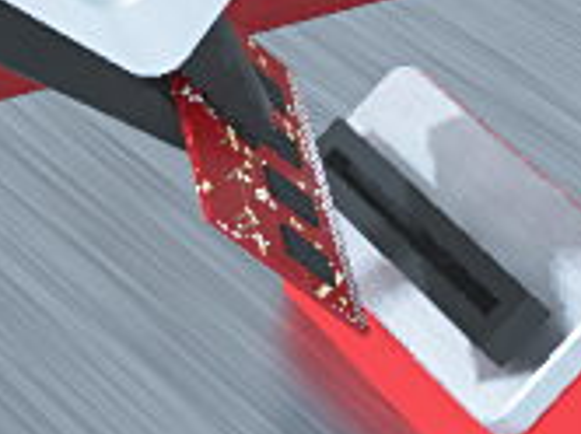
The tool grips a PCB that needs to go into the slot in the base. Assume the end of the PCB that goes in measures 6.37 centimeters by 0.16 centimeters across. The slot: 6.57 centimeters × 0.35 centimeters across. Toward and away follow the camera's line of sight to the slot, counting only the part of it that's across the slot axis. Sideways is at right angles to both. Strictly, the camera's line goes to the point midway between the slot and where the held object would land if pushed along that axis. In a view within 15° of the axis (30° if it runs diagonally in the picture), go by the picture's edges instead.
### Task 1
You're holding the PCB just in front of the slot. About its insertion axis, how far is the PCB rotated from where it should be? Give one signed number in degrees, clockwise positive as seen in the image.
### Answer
+22°

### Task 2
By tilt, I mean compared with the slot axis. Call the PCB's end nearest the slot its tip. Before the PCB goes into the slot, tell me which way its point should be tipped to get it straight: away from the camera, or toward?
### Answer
Toward

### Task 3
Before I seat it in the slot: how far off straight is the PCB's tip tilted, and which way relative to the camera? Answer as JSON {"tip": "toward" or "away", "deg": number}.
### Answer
{"tip": "away", "deg": 5}

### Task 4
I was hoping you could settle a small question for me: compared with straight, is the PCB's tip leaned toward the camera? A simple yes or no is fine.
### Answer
No

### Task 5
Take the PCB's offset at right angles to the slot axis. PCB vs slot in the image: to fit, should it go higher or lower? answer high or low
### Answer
high

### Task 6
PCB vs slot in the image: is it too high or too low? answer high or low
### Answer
low

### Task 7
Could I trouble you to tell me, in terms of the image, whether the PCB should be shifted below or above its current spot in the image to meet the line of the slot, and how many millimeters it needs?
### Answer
Above, 5.9 mm

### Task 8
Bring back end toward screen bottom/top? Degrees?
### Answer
Toward screen top, 2°

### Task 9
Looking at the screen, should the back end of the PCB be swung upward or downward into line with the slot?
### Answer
upward
